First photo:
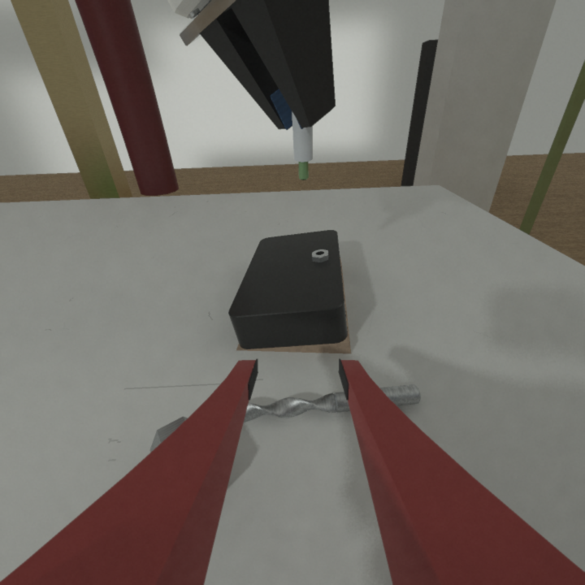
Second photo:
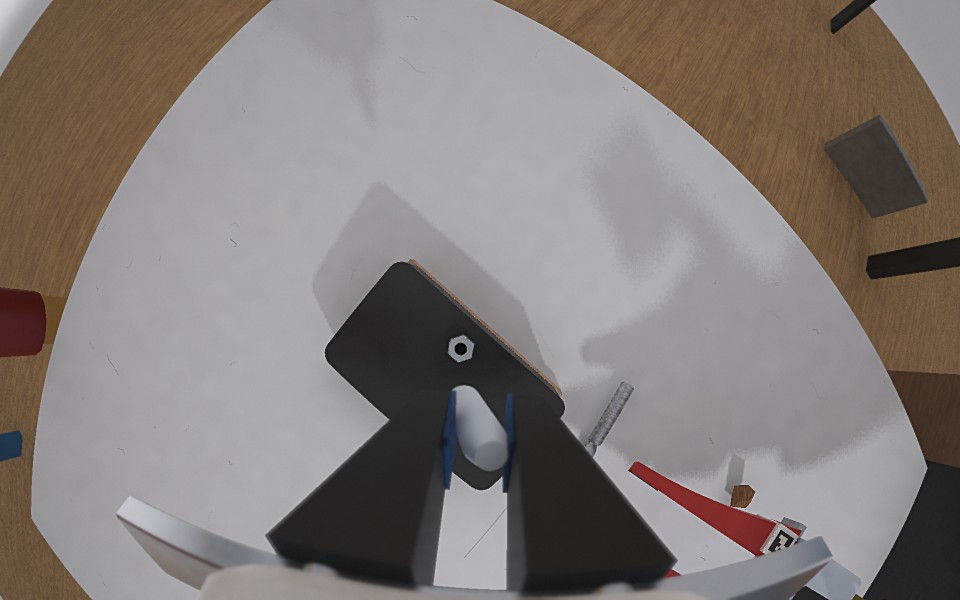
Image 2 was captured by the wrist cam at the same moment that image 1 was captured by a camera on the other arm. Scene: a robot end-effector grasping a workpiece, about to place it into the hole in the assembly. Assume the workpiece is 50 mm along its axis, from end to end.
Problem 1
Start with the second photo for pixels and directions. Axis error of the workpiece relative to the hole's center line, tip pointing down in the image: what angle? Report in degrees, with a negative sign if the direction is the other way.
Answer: 0
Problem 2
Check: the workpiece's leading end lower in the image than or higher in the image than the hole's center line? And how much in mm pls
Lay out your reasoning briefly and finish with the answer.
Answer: Tip at (459, 392), hole at (460, 348)
Gap along the axis ≈ 50.5 mm
Pushed straight in, it lands at (468, 364)
Its miss has a component of 15.3 px down in the image
Scale that way ≈ 2.17 px/mm
Offset = 15.3 / 2.17 = 7.1 mm
Answer: Lower, 7.1 mm
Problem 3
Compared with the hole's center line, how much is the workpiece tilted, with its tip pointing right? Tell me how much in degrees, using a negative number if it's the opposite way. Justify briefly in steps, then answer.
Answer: Tip at (459, 392)
50 mm back along its center line: (491, 456)
If it were straight, that would be at (439, 456)
The difference has a component of 52.1 px right
At about 5.05 px/mm, that's 52.1 / 5.05 = 10.3 mm
Its rear end leans asin(10.3 / 50) = 12° that way, so its tip points left
Answer: -12
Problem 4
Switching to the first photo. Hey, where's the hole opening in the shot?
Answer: (320, 253)
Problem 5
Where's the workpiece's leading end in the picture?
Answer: (303, 178)
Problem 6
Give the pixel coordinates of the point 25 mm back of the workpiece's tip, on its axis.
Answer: (302, 130)
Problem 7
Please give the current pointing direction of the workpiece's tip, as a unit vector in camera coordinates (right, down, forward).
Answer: [0.03, 0.75, 0.66]
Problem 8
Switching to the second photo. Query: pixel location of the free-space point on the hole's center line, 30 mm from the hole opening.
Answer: (454, 360)
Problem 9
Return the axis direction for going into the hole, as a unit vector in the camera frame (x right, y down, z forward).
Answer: [0.03, -0.05, 1.00]
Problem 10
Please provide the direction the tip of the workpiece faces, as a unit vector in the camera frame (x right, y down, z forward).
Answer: [-0.18, -0.05, 0.98]
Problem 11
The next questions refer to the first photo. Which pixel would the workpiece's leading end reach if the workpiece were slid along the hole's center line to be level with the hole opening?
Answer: (315, 258)
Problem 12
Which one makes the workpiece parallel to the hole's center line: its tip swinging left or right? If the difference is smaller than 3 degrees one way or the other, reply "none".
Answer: Right
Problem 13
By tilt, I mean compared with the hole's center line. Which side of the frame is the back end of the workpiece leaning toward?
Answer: Right
